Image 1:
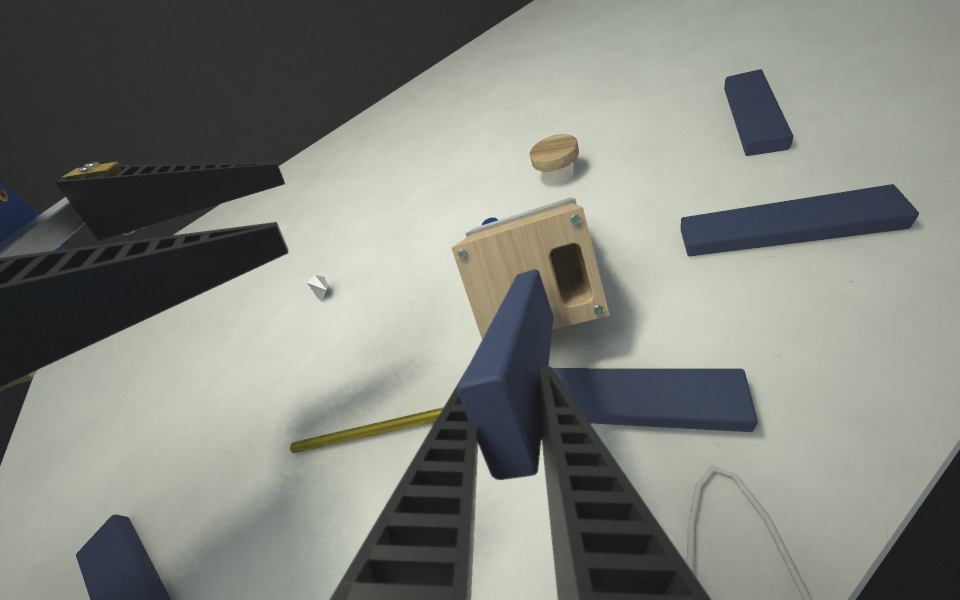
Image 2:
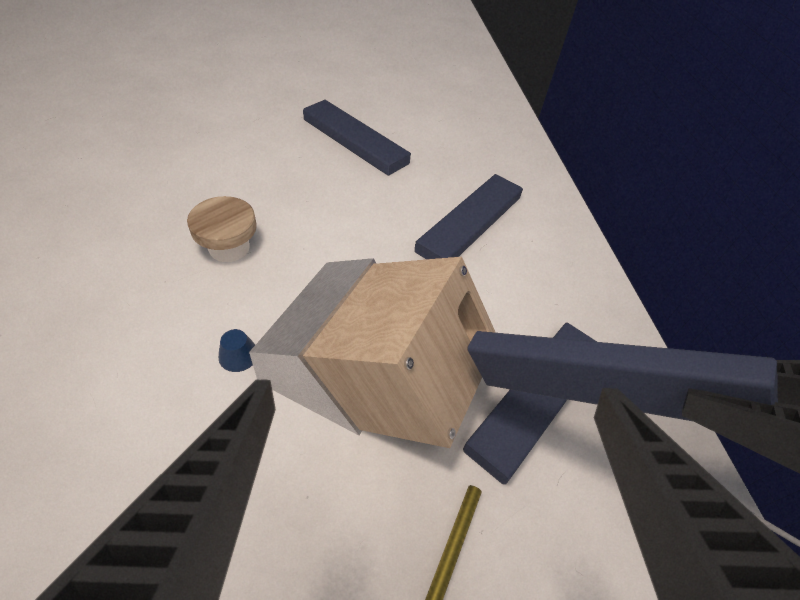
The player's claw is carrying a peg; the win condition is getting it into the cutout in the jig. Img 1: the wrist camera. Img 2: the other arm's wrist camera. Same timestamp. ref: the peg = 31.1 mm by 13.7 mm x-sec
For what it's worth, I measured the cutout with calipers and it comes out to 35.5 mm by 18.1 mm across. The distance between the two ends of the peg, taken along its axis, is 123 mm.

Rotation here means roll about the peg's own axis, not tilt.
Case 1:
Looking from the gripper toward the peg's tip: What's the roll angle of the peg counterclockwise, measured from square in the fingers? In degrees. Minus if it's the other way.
21

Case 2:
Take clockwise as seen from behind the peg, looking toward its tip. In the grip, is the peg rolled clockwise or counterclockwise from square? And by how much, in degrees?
Counterclockwise, 21°

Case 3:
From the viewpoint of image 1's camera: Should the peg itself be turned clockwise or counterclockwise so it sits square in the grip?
Clockwise

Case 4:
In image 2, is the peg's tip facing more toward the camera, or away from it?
Away
